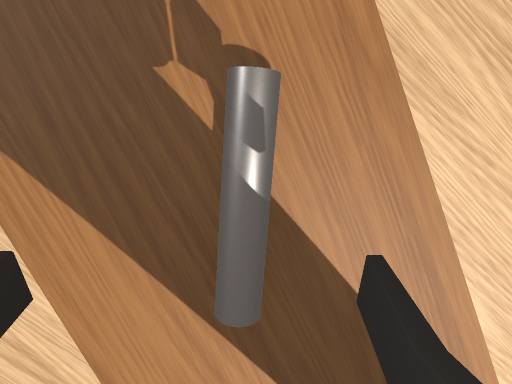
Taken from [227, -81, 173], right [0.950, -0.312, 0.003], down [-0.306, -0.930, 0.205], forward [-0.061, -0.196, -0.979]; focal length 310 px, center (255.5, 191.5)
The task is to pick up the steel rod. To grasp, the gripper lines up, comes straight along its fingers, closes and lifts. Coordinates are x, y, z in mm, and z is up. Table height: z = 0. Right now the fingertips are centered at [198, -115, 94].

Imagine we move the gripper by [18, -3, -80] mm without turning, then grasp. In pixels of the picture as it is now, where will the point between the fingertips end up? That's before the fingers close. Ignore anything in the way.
[257, 201]

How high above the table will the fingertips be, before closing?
14 mm

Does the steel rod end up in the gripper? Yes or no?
Yes

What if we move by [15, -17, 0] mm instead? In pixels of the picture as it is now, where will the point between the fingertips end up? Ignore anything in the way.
[263, 316]

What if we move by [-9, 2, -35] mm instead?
[186, 237]

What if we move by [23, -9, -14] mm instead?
[278, 259]
